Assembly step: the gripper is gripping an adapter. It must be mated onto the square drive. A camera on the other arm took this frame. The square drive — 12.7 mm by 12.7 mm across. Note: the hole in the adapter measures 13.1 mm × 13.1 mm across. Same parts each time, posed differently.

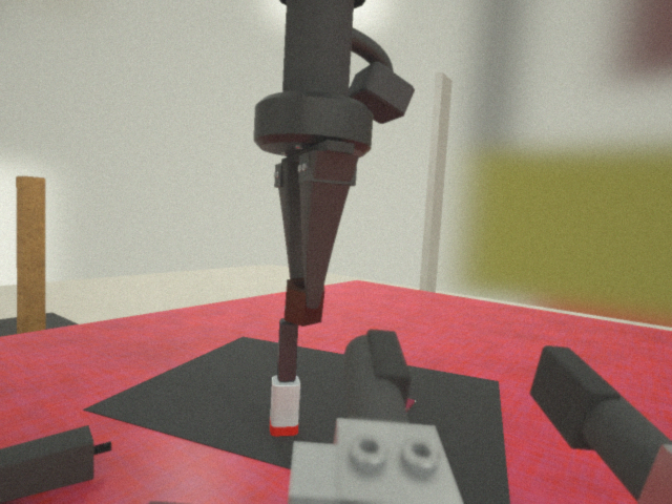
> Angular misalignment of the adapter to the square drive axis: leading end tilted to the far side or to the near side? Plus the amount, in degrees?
Far side, 13 degrees
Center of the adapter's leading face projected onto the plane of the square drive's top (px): (302, 322)
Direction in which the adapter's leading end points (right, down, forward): [-0.11, 0.95, 0.30]

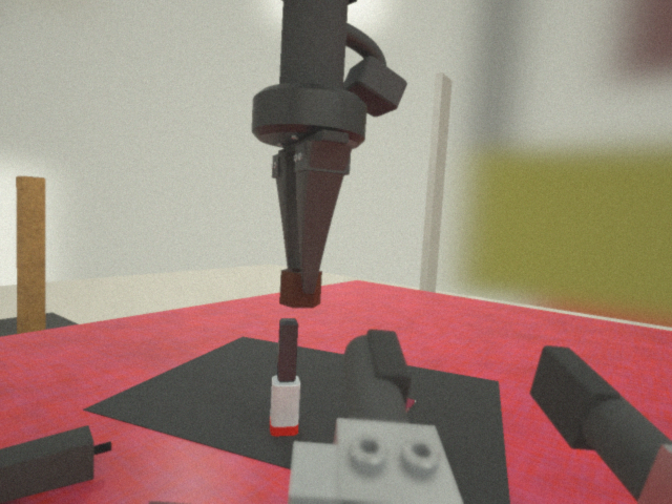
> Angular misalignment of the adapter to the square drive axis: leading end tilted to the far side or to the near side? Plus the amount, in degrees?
0 degrees
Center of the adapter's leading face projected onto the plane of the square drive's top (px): (299, 319)
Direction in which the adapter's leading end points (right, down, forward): [-0.06, 0.99, 0.08]

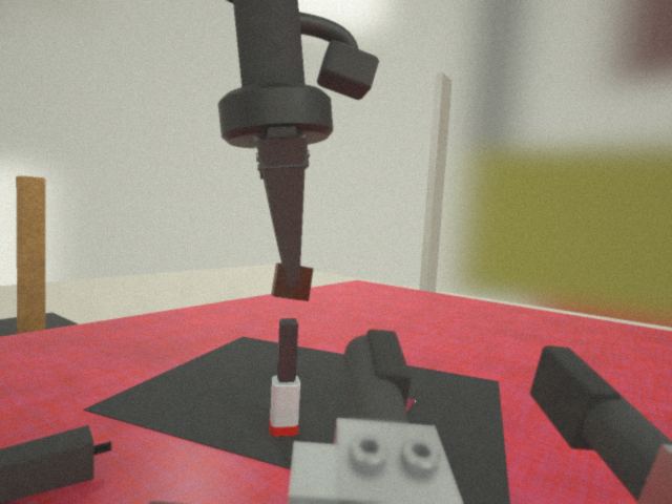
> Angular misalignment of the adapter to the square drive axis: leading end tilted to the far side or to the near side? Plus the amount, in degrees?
Near side, 10 degrees
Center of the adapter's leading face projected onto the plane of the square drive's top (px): (288, 317)
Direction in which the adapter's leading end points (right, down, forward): [-0.14, 0.99, -0.10]

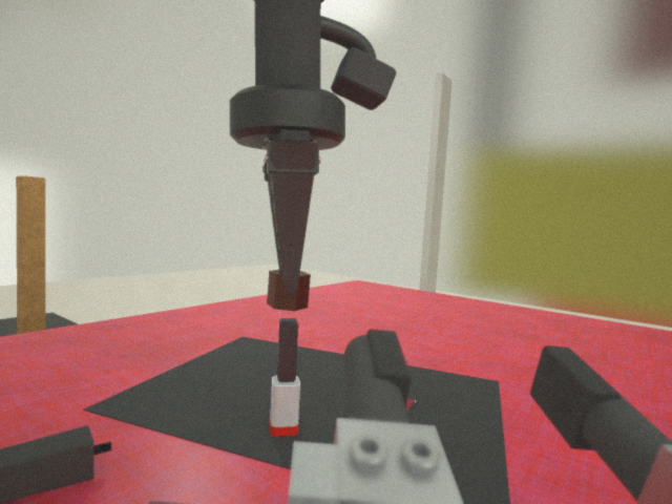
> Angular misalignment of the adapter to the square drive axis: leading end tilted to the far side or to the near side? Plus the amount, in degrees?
Far side, 1 degree
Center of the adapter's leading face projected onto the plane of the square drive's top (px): (286, 319)
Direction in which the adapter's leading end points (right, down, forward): [-0.09, 0.99, 0.10]

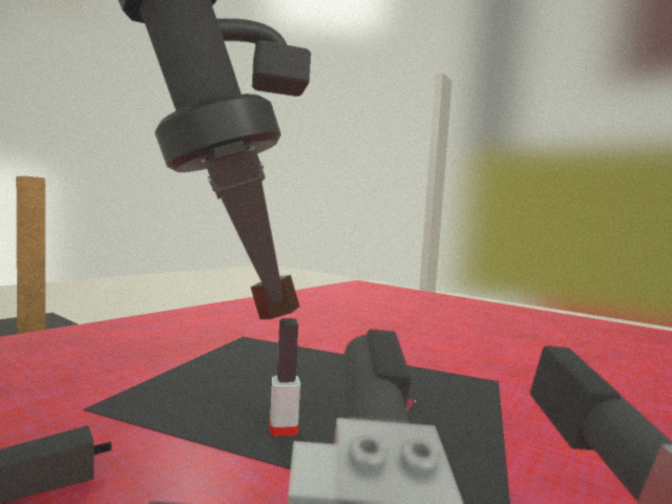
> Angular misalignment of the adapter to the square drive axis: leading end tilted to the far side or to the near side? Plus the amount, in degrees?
Near side, 2 degrees
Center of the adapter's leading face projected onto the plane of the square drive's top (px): (279, 319)
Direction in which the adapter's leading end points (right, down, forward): [0.27, 0.96, 0.08]

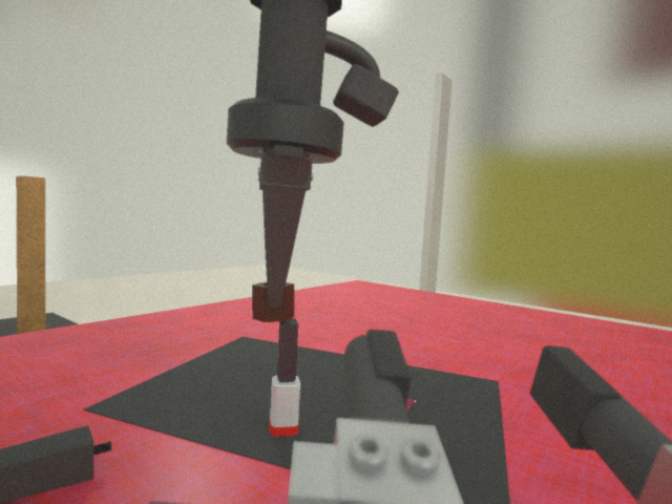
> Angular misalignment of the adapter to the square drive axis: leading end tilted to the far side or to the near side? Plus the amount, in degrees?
Near side, 2 degrees
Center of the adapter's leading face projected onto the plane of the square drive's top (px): (273, 319)
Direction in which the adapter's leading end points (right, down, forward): [0.00, 1.00, 0.06]

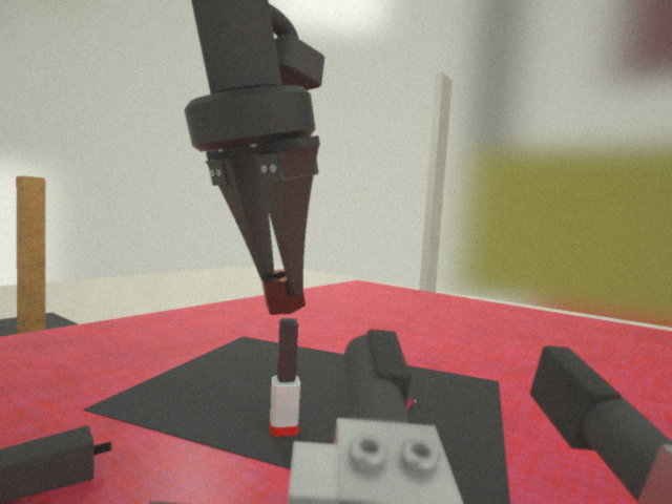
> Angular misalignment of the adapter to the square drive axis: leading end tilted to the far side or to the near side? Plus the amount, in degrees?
Far side, 10 degrees
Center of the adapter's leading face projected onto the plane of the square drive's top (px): (285, 319)
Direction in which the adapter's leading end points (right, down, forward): [0.13, 0.95, 0.27]

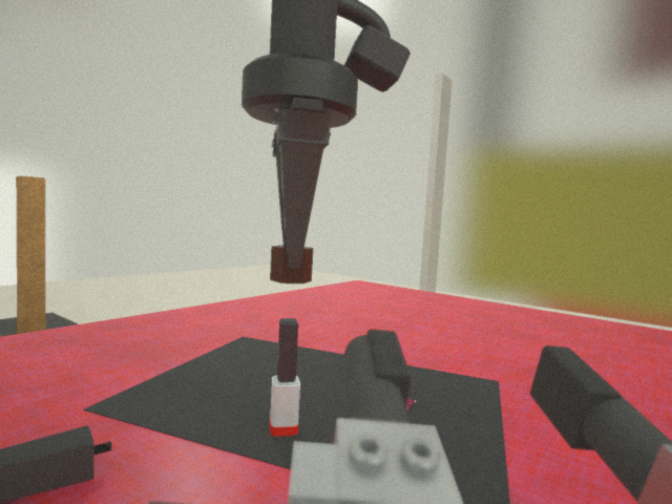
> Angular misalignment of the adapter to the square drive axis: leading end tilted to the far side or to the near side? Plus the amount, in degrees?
0 degrees
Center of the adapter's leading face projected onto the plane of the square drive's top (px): (289, 319)
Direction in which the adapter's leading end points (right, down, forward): [-0.06, 0.99, 0.08]
